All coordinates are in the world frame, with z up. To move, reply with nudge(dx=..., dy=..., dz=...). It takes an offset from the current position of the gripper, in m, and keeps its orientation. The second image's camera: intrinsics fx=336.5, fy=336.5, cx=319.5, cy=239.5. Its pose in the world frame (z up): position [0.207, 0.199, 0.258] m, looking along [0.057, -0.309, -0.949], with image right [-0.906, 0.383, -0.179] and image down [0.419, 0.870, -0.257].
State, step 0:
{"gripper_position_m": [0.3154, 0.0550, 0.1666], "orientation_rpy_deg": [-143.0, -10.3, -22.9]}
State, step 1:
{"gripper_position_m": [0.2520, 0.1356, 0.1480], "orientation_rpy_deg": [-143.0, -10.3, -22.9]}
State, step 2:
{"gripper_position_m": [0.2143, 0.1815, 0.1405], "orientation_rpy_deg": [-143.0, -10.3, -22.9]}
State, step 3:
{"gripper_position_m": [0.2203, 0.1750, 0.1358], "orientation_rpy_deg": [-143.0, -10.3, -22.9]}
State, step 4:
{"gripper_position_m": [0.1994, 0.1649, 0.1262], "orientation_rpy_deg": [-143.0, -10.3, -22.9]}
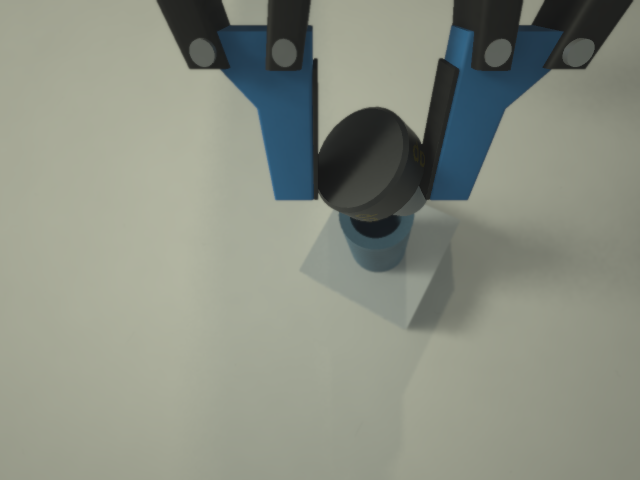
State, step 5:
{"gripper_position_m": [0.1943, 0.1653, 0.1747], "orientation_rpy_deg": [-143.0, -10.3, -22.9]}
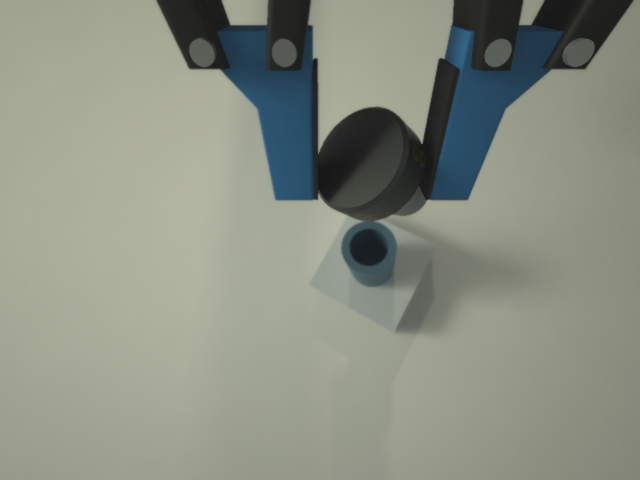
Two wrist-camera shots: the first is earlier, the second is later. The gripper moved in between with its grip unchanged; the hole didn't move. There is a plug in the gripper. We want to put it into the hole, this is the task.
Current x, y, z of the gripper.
[0.1943, 0.1653, 0.1747]
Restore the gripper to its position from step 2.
nudge(dx=0.0200, dy=0.0162, dz=-0.0342)
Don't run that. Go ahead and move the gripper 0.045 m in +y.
nudge(dx=0.0000, dy=0.0450, dz=0.0000)
